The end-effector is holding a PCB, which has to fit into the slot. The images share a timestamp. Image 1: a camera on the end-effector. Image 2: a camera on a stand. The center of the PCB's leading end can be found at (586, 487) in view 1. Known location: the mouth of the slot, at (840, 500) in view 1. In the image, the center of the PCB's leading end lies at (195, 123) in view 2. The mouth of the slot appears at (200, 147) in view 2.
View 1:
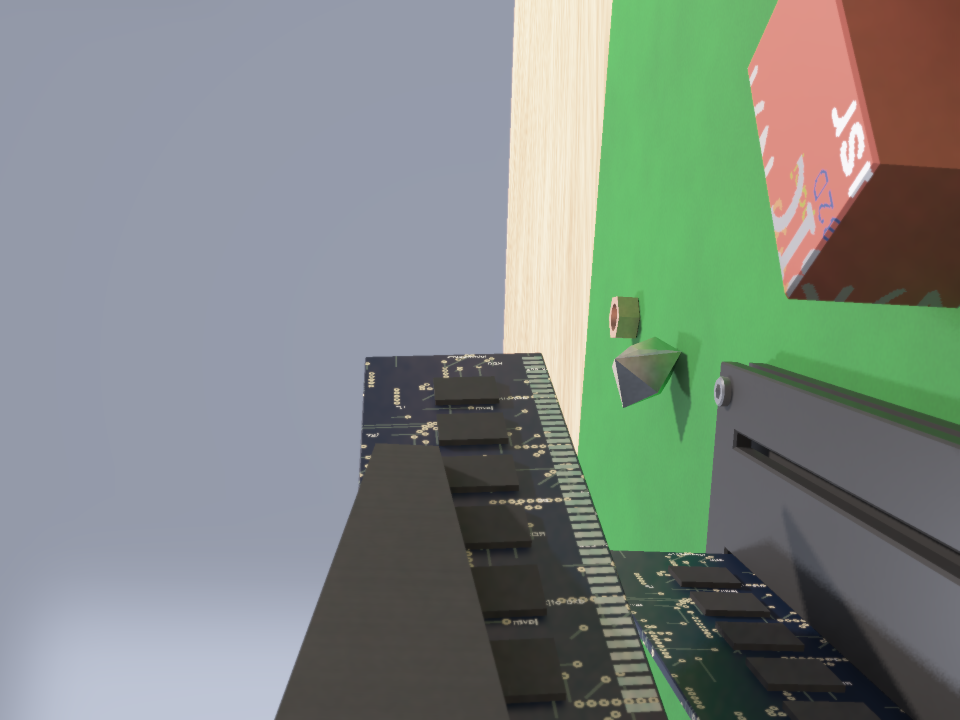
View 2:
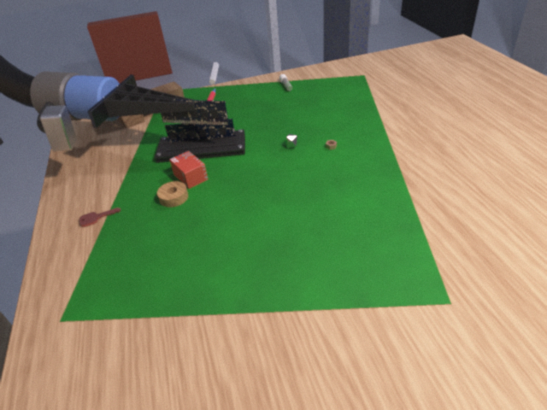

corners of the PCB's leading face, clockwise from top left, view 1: (543, 357), (663, 703), (662, 715), (543, 365)
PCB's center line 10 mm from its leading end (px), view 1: (517, 489)
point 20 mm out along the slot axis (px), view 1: (706, 495)
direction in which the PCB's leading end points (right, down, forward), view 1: [1.00, -0.02, 0.08]
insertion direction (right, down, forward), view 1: [1.00, 0.05, 0.08]
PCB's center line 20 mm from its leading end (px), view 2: (192, 109)
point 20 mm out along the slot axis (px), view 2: (197, 134)
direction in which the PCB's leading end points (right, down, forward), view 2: [0.09, 0.80, 0.59]
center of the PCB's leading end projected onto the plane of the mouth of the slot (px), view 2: (200, 147)
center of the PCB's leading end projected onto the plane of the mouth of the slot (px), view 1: (839, 496)

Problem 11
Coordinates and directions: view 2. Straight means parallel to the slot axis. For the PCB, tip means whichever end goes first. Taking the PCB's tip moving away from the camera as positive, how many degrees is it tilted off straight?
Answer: -4°

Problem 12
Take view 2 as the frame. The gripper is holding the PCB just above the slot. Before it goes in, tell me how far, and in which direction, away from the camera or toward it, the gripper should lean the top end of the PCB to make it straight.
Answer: 4 degrees, toward the camera

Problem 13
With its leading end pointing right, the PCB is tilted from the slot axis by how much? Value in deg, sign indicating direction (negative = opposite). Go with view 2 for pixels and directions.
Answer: -1

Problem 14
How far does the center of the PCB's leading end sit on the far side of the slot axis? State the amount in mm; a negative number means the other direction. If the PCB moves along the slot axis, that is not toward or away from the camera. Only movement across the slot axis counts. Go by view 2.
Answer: -0.5

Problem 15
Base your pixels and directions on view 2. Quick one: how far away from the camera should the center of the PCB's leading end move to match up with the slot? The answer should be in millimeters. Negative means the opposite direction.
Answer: 0.5

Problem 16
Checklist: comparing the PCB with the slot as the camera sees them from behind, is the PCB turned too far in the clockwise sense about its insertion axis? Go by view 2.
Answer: Yes

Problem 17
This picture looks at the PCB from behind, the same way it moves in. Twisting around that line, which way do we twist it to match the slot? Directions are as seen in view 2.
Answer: Counterclockwise.
